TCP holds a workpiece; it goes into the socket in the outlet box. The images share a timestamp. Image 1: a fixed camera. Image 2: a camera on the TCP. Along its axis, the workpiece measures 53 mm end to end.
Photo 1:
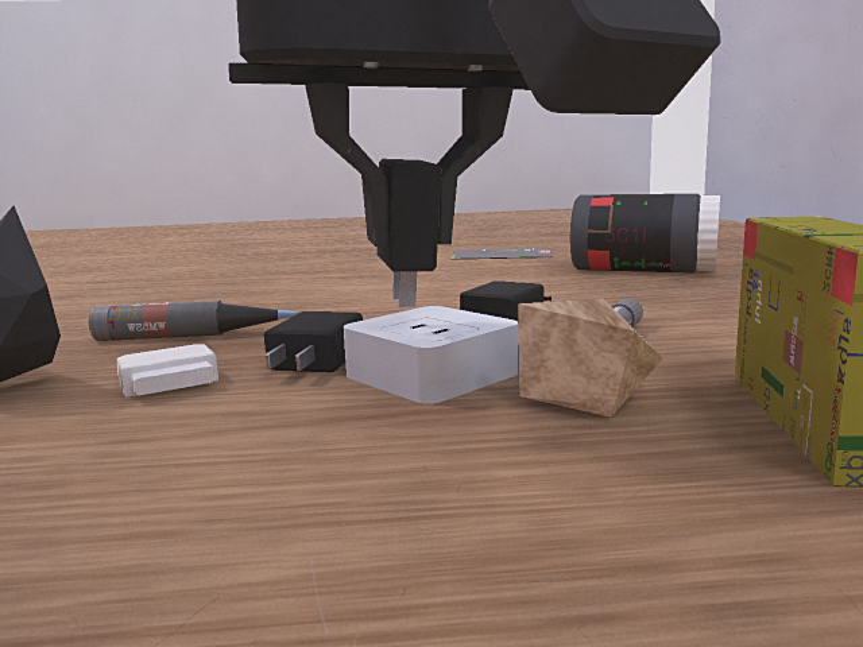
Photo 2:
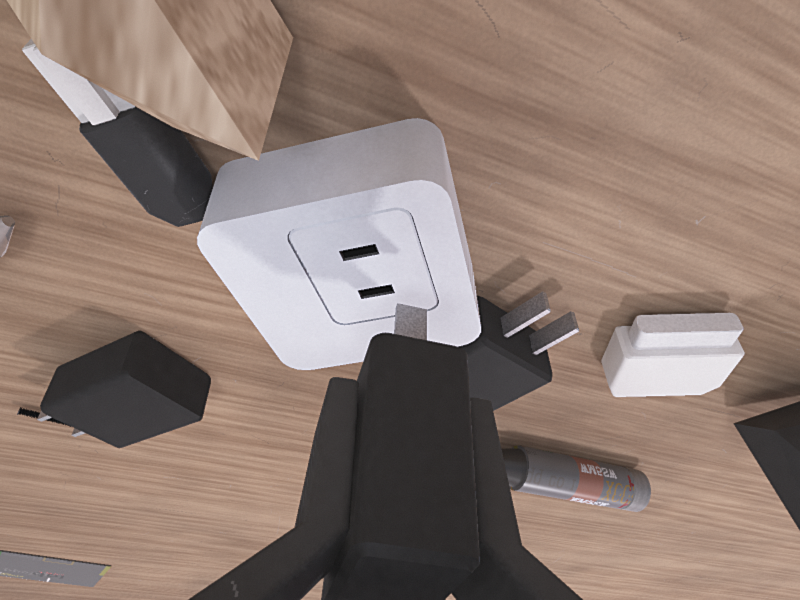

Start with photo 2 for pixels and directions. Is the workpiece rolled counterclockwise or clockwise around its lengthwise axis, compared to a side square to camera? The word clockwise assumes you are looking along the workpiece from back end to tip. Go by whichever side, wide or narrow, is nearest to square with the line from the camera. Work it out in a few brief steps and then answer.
Across its tip, its midline runs from [389, 324] to [417, 330]
Square to the camera, that would run from [388, 326] to [418, 327]
So it's rolled about 13° clockwise
Answer: Clockwise
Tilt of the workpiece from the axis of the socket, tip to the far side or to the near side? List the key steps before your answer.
If it were straight, the workpiece would be seen about 52° from end-on
It's seen about 48° from end-on
Its back end leans 52 - 48 = 4° to the near side, so its tip points to the far side
Answer: Far side
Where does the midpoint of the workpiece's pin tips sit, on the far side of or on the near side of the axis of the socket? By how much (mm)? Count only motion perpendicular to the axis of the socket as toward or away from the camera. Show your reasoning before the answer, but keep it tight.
Photo 2: tip at [403, 327], socket at [368, 272]
Photo 1: tip at [403, 303], socket at [429, 328]
Let g be the gap along the axis, d the offset away from photo 2's camera, and s the offset to the right in photo 2
s ≈ 7.6 mm
In photo 2 it looks 11.3 mm out along the axis: 0.73 g + 0.69 d - 0.03 s = 11.3
In photo 1 it looks 10.2 mm out along the axis: 0.97 g + 0.21 d - 0.11 s = 10.2
Solving: g = 10.1 mm, d = 6.1 mm
Answer: Far side, 6.1 mm
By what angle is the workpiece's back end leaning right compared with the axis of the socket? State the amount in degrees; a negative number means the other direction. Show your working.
Tip at [403, 327]
50 mm back along its center line: [392, 573]
If it were straight, that would be at [410, 581]
The difference has a component of 18.0 px left
At about 6.54 px/mm, that's 18.0 / 6.54 = 2.8 mm
Its back end leans asin(2.8 / 50) = 3° that way, so its tip points right
Answer: -3
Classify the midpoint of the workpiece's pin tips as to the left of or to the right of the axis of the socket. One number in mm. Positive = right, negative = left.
7.6
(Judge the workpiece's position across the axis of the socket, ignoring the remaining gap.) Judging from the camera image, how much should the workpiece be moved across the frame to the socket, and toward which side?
7.6 mm toward the left
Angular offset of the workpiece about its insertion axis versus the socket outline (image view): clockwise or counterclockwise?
clockwise
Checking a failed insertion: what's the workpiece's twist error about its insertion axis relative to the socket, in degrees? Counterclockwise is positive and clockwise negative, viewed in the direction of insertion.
-29°
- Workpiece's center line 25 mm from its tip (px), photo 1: [406, 238]
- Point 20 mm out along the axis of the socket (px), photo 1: [427, 277]
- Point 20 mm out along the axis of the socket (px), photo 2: [365, 348]
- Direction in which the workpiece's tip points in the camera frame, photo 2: [0.04, -0.71, 0.71]
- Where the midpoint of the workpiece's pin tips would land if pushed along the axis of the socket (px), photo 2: [402, 292]
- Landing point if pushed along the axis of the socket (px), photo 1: [404, 328]
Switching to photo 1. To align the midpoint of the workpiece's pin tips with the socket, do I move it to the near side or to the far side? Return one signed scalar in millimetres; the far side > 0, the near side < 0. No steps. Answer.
-2.4
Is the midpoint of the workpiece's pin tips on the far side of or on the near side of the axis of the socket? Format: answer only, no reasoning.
Far side
